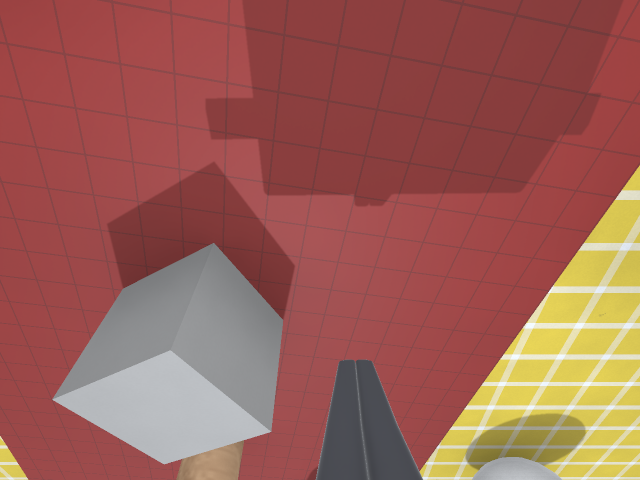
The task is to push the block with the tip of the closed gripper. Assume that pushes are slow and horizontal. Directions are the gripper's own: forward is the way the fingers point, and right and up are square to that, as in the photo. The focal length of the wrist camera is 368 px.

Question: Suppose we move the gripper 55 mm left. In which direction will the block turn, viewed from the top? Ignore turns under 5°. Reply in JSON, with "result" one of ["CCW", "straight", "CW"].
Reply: {"result": "CCW"}

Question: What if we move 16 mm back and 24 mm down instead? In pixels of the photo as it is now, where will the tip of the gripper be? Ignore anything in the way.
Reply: (356, 450)

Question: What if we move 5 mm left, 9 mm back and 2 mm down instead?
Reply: (341, 393)

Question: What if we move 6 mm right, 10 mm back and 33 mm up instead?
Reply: (390, 313)

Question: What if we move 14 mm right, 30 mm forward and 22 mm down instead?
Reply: (381, 335)

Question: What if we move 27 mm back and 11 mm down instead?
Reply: (361, 471)

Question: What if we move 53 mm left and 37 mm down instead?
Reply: (210, 424)

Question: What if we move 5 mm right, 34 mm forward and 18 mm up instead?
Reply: (363, 253)
